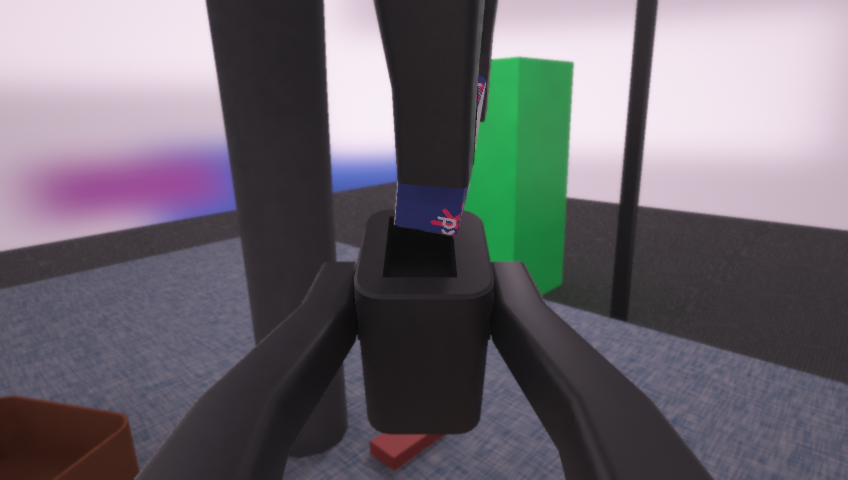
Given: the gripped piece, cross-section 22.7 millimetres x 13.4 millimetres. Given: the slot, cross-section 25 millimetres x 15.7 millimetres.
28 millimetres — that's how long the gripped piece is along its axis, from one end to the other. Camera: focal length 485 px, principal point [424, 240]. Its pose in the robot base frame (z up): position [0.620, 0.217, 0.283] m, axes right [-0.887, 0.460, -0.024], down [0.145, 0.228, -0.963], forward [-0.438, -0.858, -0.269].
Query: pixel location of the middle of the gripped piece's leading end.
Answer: [434, 207]
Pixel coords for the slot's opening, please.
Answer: [420, 243]
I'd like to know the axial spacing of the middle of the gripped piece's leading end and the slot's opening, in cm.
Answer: 0.73 cm
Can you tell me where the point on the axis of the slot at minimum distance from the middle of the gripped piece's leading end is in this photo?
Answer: [420, 216]
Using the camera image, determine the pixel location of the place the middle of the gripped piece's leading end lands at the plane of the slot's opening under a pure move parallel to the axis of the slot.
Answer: [433, 234]
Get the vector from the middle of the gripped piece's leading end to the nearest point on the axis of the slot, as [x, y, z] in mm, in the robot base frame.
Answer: [4.6, 1.9, -1.1]
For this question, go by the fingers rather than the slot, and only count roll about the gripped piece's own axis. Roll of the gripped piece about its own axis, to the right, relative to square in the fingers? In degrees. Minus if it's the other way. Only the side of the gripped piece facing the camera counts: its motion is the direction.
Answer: 0
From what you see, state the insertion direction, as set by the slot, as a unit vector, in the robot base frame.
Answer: [-0.12, -0.28, -0.95]
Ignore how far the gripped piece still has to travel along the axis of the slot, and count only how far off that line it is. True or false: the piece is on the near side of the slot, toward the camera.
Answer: False
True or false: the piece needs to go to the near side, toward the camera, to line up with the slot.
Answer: True
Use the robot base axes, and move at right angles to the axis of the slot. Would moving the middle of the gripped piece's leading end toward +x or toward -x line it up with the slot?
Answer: +x
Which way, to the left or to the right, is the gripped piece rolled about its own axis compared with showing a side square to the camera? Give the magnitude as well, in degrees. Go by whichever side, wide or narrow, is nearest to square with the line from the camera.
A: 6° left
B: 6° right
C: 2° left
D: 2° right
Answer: A
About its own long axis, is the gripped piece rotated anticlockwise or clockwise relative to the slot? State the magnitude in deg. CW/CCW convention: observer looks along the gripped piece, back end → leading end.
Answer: clockwise, 11°
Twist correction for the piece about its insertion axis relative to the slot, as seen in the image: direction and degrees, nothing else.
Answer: counterclockwise 11°
